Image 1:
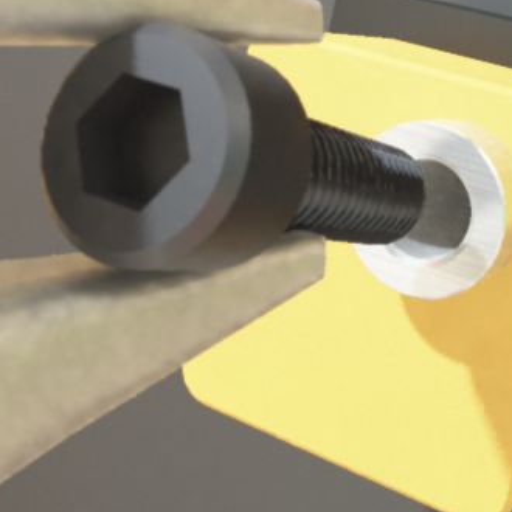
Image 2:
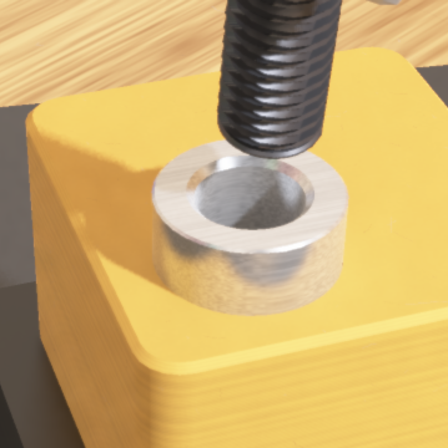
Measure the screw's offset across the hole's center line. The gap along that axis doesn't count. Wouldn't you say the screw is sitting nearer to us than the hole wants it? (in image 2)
Yes
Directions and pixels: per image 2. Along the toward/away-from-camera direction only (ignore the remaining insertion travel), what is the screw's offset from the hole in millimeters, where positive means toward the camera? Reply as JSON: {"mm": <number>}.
{"mm": 3.2}
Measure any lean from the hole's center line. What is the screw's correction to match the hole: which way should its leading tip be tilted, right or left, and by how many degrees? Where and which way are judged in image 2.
Right, 3 degrees
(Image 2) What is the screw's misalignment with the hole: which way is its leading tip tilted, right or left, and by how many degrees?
Left, 3 degrees
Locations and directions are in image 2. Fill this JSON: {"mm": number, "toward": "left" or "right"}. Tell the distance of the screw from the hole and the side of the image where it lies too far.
{"mm": 2.4, "toward": "right"}
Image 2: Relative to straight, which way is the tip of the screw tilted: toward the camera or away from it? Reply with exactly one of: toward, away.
away
